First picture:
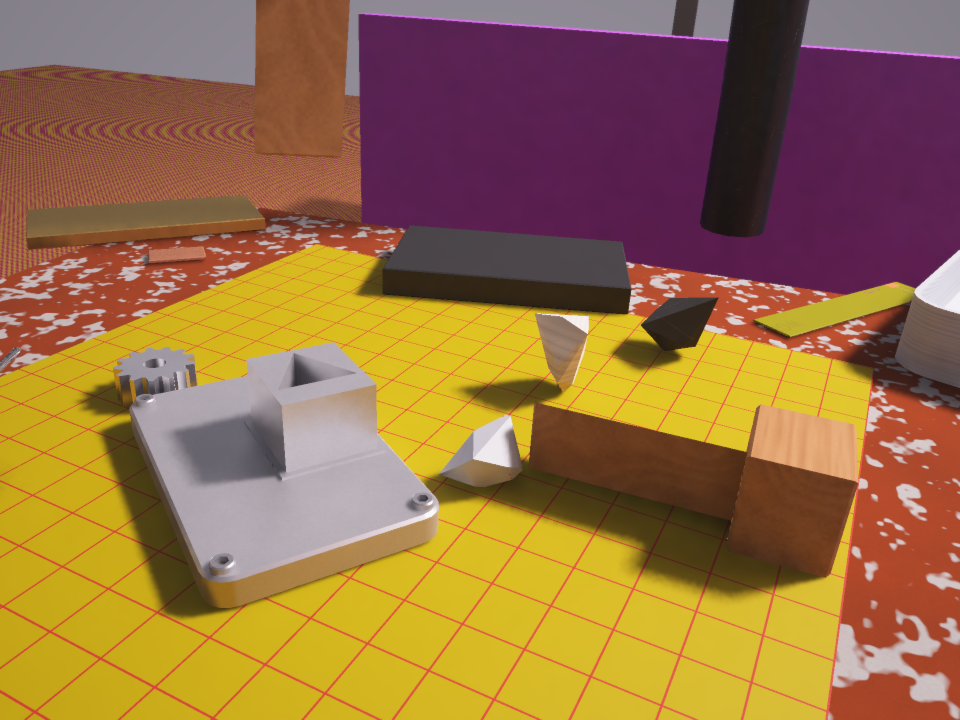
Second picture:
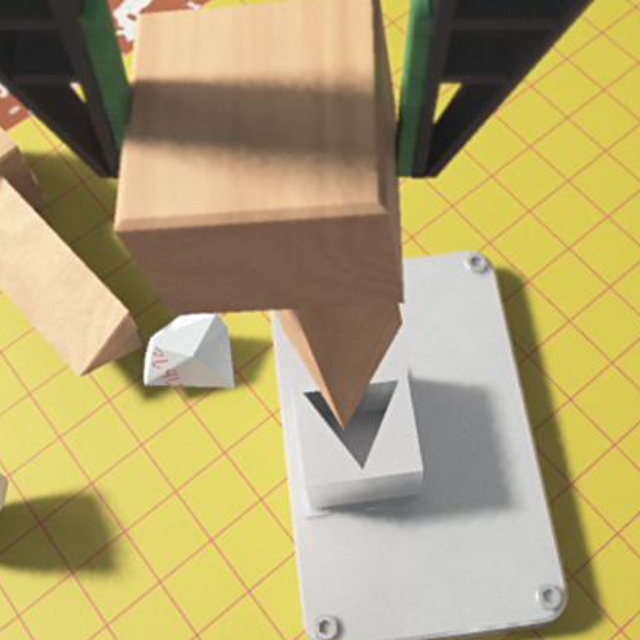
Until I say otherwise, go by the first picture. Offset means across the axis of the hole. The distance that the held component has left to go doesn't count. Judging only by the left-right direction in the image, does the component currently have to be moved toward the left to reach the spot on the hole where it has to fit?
No
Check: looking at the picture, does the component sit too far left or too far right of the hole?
Too far left
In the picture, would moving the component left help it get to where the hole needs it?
No
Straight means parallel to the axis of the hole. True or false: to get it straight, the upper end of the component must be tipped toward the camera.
True
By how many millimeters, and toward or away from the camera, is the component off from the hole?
10.5 mm away from the camera.
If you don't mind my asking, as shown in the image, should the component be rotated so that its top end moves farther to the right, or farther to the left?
Its top end should move 5° farther to the left.
